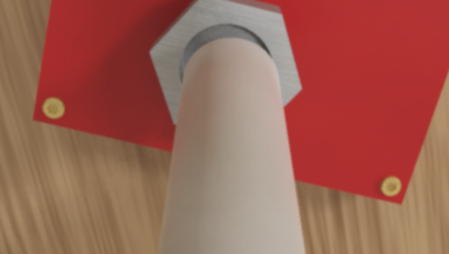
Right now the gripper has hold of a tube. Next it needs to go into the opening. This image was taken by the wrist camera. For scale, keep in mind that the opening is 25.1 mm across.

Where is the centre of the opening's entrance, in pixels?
[226, 70]
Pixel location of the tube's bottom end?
[231, 83]
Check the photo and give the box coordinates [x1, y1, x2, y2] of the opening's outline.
[179, 24, 273, 115]
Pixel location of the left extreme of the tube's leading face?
[183, 83]
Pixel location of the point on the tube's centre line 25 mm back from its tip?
[231, 126]
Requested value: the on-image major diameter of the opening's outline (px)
94
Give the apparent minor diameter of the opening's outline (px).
91
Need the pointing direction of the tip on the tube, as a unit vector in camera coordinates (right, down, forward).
[-0.04, -0.47, 0.88]
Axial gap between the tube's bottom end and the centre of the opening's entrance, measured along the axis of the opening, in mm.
Unclear from nearly end-on: probably 3 to 24 mm. A look from the side would settle it.
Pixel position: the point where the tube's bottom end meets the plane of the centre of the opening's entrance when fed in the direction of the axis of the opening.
[231, 75]
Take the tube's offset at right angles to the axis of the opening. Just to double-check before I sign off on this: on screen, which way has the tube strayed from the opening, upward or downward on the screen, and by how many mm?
Downward, 1 mm
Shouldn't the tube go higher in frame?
Yes
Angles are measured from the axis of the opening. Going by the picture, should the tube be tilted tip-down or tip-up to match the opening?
tip-down
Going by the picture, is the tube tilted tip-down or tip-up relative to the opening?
tip-up
